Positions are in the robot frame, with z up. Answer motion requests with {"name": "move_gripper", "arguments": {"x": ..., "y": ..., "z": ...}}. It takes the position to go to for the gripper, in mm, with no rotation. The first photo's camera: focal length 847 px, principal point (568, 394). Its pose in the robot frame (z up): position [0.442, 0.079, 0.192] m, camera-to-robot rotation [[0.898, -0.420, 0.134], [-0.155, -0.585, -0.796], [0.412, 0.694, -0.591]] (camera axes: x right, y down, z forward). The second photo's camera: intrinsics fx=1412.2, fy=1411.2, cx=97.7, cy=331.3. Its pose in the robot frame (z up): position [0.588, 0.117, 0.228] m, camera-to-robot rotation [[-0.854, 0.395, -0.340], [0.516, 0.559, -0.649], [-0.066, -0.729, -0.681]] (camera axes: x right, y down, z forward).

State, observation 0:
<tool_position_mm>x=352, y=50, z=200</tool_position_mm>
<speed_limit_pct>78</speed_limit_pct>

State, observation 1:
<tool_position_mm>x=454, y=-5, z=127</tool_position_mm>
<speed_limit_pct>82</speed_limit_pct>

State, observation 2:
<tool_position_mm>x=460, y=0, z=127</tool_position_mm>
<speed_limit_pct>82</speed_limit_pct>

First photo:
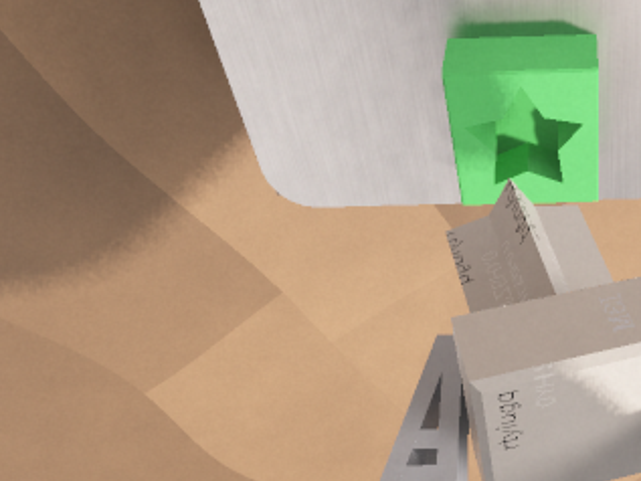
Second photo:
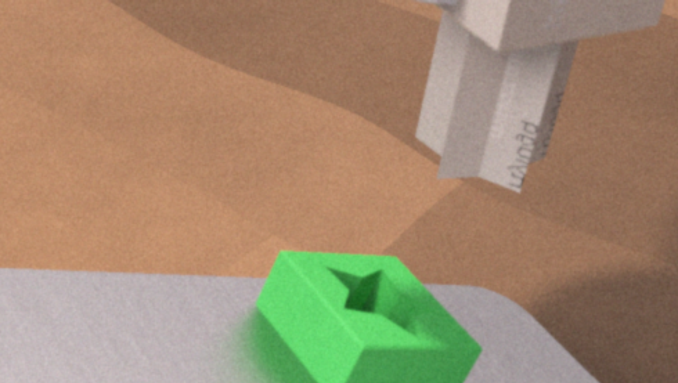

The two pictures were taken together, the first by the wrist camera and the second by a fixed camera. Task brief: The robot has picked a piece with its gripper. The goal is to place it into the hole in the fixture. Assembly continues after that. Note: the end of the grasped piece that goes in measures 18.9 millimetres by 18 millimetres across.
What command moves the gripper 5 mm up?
{"name": "move_gripper", "arguments": {"x": 460, "y": 0, "z": 132}}
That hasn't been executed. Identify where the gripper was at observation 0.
x=352, y=50, z=200
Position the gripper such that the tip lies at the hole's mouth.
{"name": "move_gripper", "arguments": {"x": 471, "y": -5, "z": 102}}
